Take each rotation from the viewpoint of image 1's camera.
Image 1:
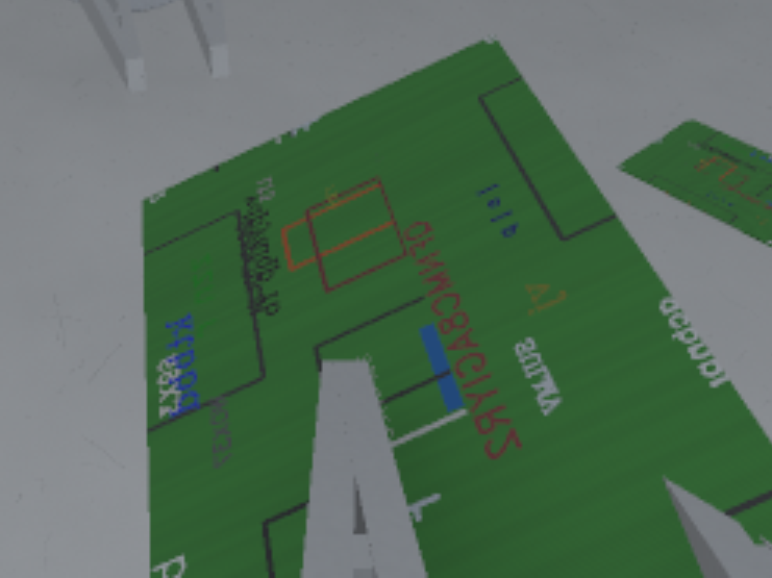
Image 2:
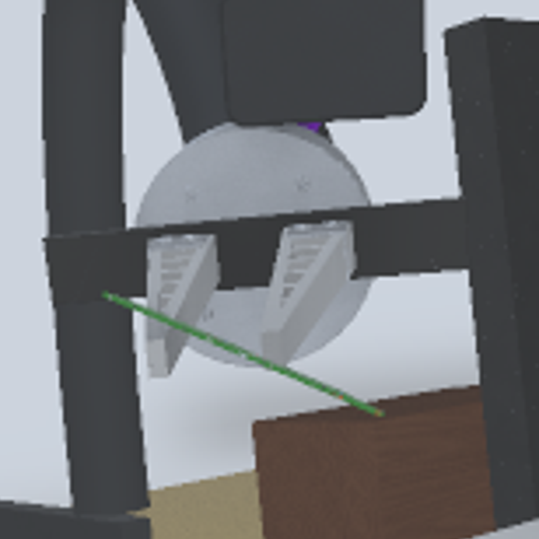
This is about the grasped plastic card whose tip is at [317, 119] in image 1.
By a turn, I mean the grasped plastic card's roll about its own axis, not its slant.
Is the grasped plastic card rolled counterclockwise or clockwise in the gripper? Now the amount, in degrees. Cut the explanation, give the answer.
counterclockwise, 28°

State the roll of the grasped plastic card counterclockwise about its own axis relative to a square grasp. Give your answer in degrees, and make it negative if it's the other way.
28
